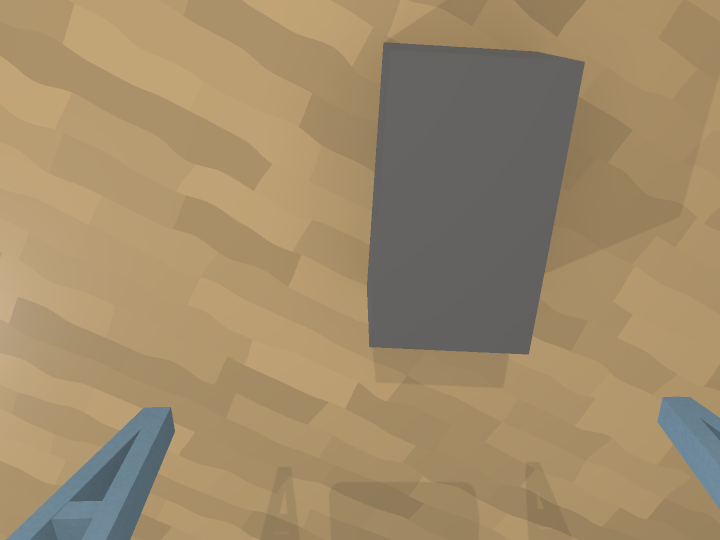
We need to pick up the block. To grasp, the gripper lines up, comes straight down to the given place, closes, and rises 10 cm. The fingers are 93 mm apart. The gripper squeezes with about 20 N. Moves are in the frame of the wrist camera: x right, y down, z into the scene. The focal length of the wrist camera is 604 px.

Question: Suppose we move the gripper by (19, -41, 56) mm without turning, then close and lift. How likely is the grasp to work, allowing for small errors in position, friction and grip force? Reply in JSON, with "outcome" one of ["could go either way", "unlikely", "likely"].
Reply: {"outcome": "unlikely"}

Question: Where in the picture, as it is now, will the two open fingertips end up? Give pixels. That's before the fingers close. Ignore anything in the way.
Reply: (299, 225) and (627, 218)

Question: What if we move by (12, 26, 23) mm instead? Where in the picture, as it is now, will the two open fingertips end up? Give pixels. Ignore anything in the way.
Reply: (256, 507) and (661, 499)

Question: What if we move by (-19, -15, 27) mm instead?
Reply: (129, 326) and (522, 318)

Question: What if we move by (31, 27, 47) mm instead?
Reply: (342, 475) and (687, 468)

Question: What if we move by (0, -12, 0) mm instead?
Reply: (173, 355) and (659, 345)

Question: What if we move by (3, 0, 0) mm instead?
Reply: (189, 419) and (675, 409)

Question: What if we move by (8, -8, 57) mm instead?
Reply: (262, 342) and (587, 335)
